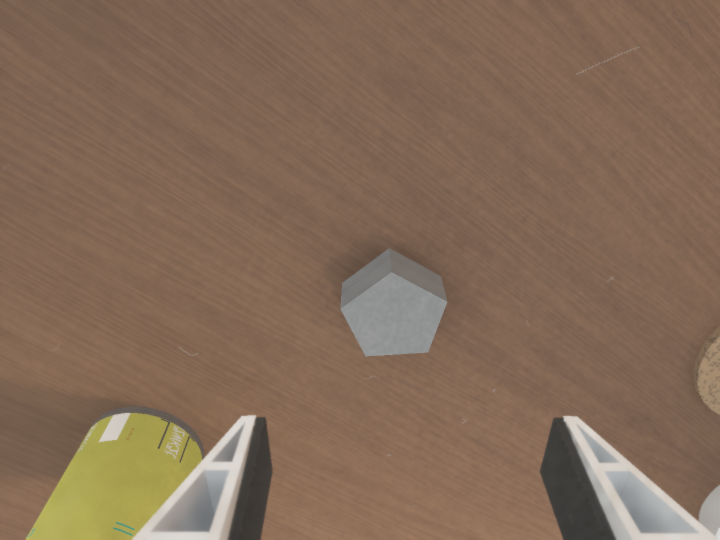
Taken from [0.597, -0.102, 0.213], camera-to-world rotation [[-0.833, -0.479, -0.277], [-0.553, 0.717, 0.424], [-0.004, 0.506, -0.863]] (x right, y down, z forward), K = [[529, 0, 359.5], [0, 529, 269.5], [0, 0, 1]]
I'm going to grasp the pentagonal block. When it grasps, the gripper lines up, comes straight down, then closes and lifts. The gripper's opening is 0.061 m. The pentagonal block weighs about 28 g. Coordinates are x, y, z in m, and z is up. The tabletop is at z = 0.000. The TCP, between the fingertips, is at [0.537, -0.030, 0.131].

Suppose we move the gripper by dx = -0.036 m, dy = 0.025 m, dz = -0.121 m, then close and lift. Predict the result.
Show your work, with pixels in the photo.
Open fingertips: [353, 297] and [486, 297]
Their height above the table: 0.011 m
Way in: a finger hits the pentagonal block at [351, 300].
Answer: A finger hits the pentagonal block on the way in.
